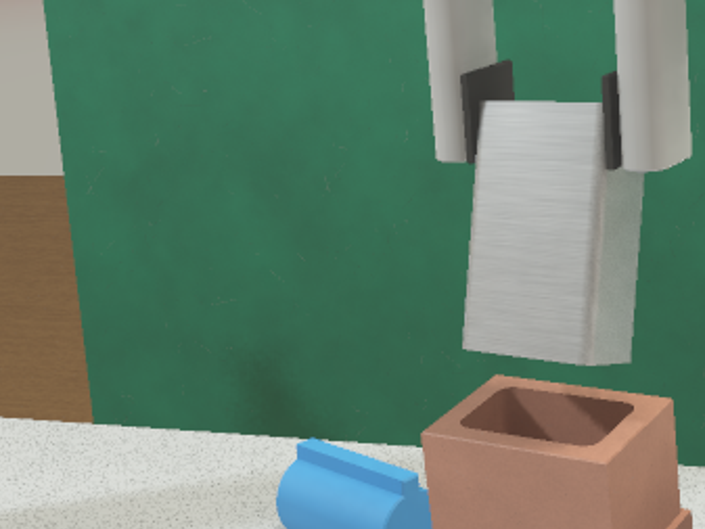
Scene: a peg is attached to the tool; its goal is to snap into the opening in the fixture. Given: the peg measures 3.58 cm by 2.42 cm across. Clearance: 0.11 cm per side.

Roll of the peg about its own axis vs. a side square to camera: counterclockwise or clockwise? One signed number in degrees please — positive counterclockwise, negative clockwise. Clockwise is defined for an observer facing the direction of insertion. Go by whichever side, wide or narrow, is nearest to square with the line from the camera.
-29

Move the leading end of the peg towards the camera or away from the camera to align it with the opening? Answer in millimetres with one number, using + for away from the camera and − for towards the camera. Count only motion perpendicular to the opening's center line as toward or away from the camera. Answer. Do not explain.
0

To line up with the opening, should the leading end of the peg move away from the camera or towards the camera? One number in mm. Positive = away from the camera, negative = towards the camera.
0

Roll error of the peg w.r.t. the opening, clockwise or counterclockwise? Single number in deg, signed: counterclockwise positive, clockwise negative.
-2

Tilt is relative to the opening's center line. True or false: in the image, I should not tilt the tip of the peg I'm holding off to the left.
True

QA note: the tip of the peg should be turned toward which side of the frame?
Right

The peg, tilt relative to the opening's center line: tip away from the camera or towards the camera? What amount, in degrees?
Towards, 17°
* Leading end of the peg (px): [545, 355]
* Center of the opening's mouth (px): [546, 415]
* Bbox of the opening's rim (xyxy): [453, 385, 639, 448]
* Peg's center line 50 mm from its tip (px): [560, 152]
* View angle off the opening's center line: 66°
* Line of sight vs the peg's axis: 85°
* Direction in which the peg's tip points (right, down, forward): [-0.07, 1.00, 0.02]
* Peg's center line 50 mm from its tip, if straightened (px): [526, 159]
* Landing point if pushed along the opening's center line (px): [551, 414]
